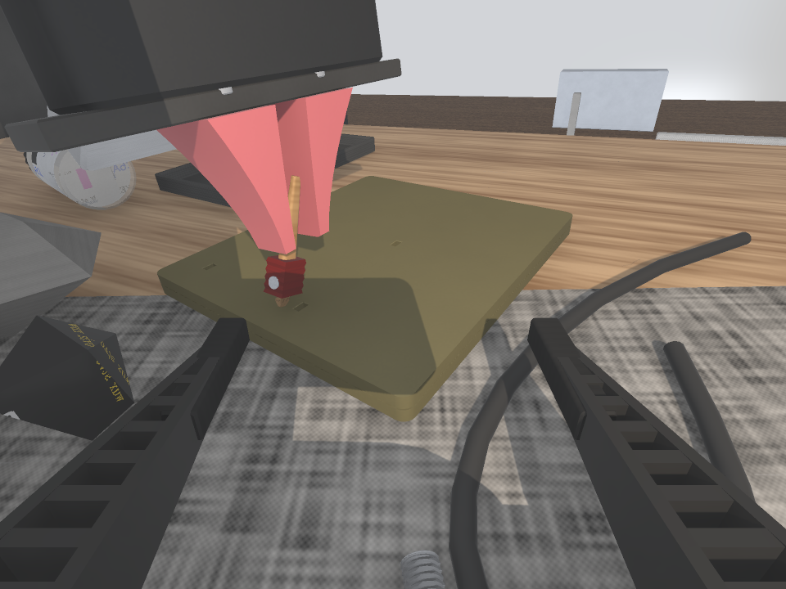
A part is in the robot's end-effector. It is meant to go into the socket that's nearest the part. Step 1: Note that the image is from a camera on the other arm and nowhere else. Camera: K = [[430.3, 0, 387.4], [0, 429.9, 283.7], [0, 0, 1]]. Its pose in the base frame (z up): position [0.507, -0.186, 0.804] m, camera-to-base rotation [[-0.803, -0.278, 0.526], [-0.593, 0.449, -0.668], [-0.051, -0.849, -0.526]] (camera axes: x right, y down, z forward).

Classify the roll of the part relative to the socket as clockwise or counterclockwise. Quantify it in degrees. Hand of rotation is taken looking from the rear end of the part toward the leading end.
Hard to tell from this view: somewhere between 6° clockwise and 29° counterclockwise. A closer look or another angle would help.

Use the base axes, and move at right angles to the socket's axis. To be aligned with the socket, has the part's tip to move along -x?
yes

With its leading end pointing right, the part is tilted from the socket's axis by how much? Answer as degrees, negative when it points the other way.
-17

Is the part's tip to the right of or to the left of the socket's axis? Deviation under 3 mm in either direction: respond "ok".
left

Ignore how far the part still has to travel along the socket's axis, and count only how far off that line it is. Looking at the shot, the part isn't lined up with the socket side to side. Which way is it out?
Left

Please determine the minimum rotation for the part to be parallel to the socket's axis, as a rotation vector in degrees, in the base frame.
[-21, 0, 0]

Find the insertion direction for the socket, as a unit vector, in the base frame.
[0.00, 0.00, -1.00]

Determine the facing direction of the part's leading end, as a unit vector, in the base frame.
[0.01, 0.35, -0.94]

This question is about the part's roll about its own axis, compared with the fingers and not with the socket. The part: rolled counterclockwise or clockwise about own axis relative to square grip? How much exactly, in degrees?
Hard to tell from this view: somewhere between 9° clockwise and 26° counterclockwise. I'd look again from closer, or from another side.

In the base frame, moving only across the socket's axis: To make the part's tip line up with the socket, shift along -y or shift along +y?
-y

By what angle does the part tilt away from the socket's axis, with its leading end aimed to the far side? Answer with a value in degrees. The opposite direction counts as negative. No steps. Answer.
-12

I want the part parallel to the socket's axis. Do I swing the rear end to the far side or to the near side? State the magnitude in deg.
near side, 12°

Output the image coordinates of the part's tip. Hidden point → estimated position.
(281, 305)

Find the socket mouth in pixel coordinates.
(300, 306)

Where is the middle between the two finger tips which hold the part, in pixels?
(294, 241)

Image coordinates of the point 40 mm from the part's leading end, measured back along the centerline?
(294, 192)

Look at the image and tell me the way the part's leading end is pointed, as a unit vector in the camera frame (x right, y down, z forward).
[-0.17, 0.95, 0.26]

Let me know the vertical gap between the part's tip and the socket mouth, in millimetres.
1.3 mm

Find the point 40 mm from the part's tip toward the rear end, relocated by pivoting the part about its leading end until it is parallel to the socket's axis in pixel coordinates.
(258, 198)

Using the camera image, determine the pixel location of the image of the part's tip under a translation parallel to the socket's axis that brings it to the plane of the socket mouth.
(282, 308)
